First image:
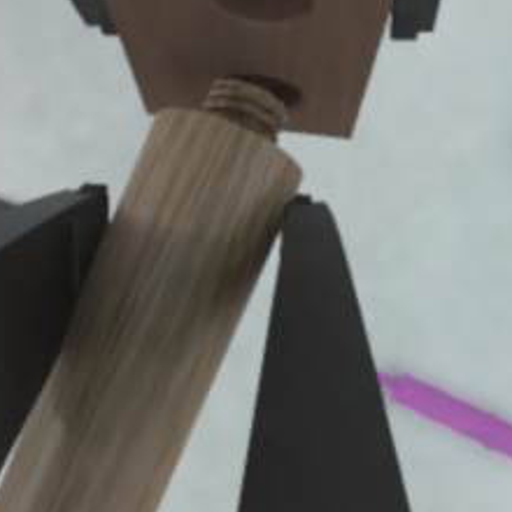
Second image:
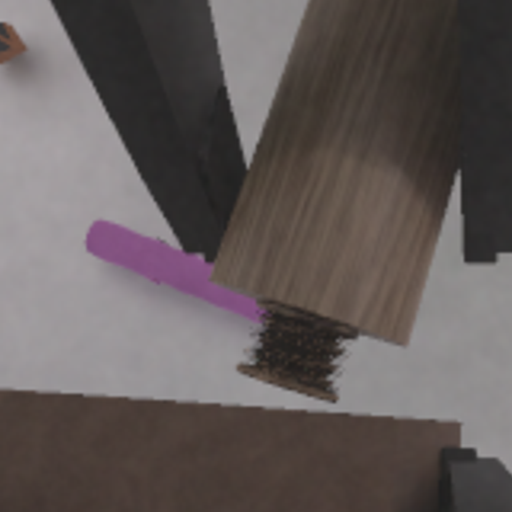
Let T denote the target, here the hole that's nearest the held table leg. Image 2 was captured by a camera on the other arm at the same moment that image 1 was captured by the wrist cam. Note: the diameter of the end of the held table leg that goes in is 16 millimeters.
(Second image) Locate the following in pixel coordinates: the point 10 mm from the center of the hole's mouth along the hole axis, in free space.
(288, 341)
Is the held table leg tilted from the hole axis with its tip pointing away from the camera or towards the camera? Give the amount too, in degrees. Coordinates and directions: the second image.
Away, 3°
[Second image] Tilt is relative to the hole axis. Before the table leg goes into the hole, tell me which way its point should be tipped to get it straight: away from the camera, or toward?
Toward
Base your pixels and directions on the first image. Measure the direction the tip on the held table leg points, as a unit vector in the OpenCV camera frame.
[0.35, -0.89, 0.30]
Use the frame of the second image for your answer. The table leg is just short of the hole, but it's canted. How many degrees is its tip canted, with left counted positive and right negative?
+14°
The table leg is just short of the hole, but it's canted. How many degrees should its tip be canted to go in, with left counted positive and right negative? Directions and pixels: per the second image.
-14°
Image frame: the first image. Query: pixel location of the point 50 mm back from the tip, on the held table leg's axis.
(142, 350)
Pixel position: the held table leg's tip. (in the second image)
(286, 387)
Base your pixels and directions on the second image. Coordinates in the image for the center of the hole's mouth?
(283, 408)
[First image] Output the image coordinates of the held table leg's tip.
(250, 100)
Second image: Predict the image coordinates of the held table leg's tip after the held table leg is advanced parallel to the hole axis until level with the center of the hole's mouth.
(284, 409)
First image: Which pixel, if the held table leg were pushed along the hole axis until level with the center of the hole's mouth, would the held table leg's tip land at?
(252, 85)
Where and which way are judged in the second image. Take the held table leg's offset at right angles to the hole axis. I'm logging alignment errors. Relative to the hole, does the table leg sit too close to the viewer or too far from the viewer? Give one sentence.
It sits too close to the viewer.
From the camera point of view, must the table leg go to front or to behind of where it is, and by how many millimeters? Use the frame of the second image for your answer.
To behind, 4.6 mm
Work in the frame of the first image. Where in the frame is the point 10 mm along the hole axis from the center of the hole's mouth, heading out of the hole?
(253, 142)
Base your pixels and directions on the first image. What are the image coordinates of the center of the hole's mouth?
(259, 95)
